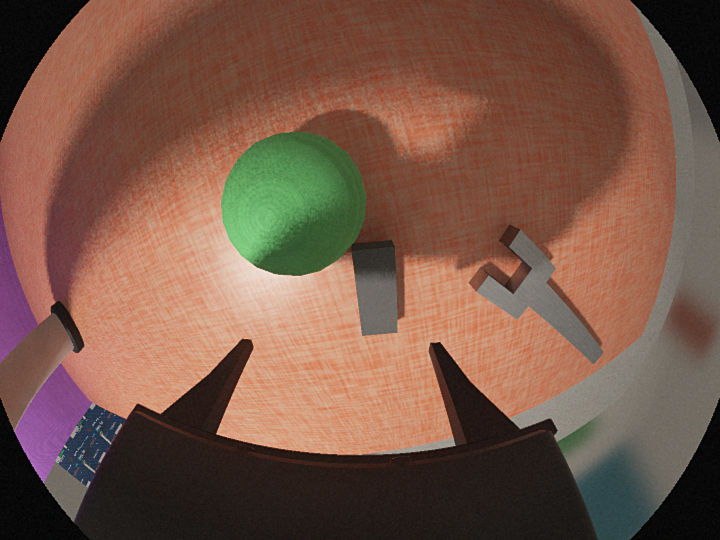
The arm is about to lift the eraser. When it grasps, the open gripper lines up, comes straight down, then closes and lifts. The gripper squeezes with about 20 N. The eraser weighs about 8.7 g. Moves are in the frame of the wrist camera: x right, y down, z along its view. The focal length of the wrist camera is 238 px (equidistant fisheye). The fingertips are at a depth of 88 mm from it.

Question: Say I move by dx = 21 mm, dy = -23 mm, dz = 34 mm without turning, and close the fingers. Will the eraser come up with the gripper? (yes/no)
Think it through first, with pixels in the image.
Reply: Open fingertips: (315, 283) and (449, 283)
Their height above the table: 5 mm
Way in: clear.
The fingers overlap it by 6 mm from their tips.
Width at the pads: 20 mm
Once gripped, the pads press on it head-on.
Weight: about 8.7 g
Center of mass: (376, 290), 4 mm horizontally from the middle of where it's gripped
The pads can hold that.
Answer: yes

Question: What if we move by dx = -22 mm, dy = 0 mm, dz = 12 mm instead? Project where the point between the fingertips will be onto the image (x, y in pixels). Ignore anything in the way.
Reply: (291, 337)

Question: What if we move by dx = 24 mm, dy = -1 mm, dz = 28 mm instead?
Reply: (390, 328)
